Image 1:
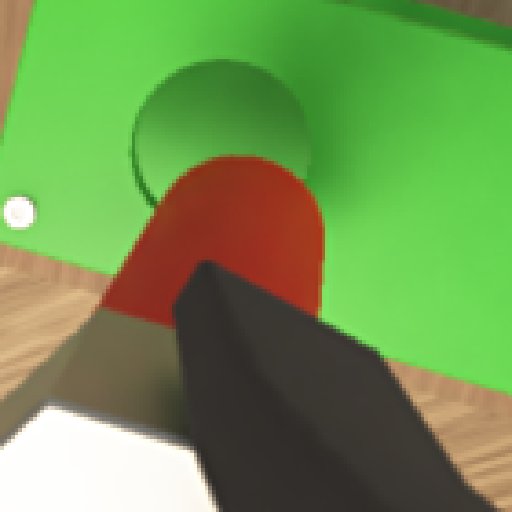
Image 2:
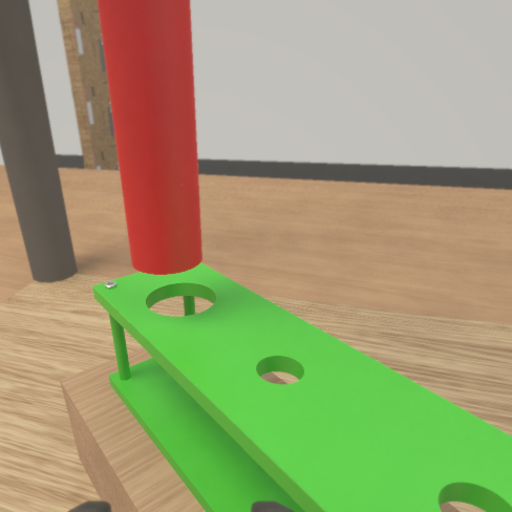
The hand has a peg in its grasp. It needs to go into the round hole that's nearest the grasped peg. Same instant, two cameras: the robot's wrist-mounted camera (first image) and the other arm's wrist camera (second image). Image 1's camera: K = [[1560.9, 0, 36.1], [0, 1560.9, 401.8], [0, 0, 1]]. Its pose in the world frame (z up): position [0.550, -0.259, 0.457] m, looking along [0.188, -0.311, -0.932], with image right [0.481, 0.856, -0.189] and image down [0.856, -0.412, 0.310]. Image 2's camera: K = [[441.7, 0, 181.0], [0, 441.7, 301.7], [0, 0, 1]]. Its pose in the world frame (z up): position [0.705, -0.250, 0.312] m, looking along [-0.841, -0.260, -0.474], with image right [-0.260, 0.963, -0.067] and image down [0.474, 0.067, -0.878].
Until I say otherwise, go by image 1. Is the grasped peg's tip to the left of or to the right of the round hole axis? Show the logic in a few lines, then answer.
Tip at (237, 241), round hole at (220, 151)
Gap along the axis ≈ 18.8 mm
Pushed straight in, it lands at (246, 212)
Its miss has a component of 29.0 px to the right
Scale that way ≈ 7.21 px/mm
Offset = 29.0 / 7.21 = 4.0 mm
Answer: right

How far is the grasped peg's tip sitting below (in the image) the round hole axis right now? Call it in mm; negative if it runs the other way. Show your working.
Tip at (237, 241), round hole at (220, 151)
Gap along the axis ≈ 18.8 mm
Pushed straight in, it lands at (246, 212)
Its miss has a component of 60.6 px toward the bottom of the picture
Scale that way ≈ 7.13 px/mm
Offset = 60.6 / 7.13 = 8.5 mm
Answer: 8.5
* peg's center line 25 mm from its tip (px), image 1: (222, 288)
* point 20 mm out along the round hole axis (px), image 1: (207, 176)
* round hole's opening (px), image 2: (180, 298)
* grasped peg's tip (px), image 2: (167, 259)
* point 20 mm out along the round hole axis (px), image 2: (176, 245)
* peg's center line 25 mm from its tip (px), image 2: (160, 180)
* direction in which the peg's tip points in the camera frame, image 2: [0.07, 0.88, 0.47]
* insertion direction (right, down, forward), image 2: [0.07, 0.88, 0.47]
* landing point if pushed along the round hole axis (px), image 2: (171, 311)
